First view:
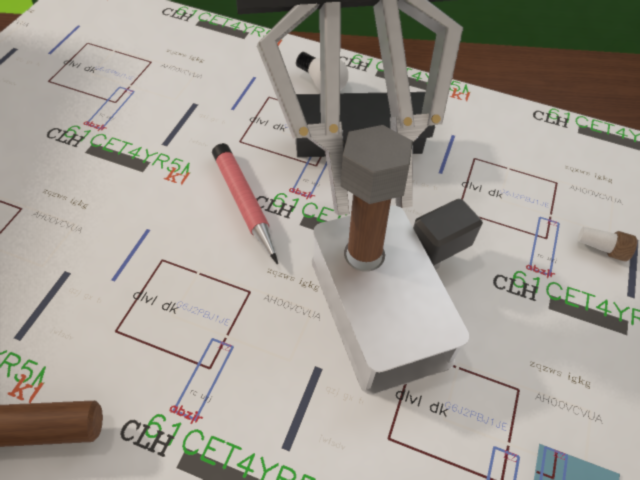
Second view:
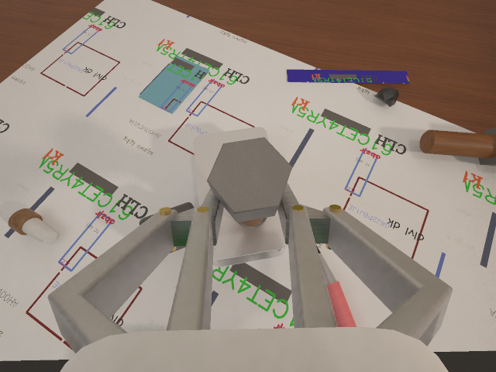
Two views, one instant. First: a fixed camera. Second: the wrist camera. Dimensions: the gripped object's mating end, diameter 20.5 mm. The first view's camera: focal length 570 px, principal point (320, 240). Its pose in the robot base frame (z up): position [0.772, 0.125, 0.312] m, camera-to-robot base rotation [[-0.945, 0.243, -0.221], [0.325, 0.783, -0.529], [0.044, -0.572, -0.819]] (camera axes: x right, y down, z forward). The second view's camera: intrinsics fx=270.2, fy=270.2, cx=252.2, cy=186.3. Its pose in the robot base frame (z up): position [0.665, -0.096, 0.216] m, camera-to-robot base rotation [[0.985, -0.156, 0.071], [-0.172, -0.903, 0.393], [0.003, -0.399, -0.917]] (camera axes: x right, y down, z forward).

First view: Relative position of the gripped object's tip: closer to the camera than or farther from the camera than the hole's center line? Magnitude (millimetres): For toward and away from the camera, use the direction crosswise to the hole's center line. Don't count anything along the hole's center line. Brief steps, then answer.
The first view: tip at (365, 250), hole at (364, 253)
The second view: tip at (250, 211), hole at (250, 211)
Let g be the gap along the axis, d the offset away from the first view's camera, and s the offset to the right in the first view
s ≈ -0.1 mm
In the first view it looks 1.8 mm out along the axis: 0.56 g + 0.83 d = 1.8
In the second view it looks -0.2 mm out along the axis: 0.31 g - 0.88 d + 0.35 s = -0.2
Solving: g = 1.9 mm, d = 0.9 mm
Final answer: 0.9 mm farther
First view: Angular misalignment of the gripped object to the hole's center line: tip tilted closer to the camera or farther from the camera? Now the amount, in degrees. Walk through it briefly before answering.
If it were straight, the gripped object would be seen about 35° from end-on
It's seen about 40° from end-on
Its rear end leans 40 - 35 = 5° farther from the camera, so its tip points closer to the camera
Final answer: 5° closer
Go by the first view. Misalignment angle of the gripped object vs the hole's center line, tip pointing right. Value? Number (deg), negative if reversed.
2
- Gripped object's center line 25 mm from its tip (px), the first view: (368, 221)
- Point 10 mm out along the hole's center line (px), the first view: (366, 244)
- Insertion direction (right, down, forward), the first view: [-0.04, 0.57, 0.82]
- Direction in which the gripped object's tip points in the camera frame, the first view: [-0.02, 0.66, 0.75]
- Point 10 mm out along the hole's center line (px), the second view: (250, 206)
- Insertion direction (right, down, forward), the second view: [0.00, 0.40, 0.92]
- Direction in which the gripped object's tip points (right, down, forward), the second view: [-0.01, 0.30, 0.95]
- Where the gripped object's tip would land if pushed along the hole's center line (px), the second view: (250, 212)
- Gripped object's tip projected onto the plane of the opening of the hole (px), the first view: (364, 252)
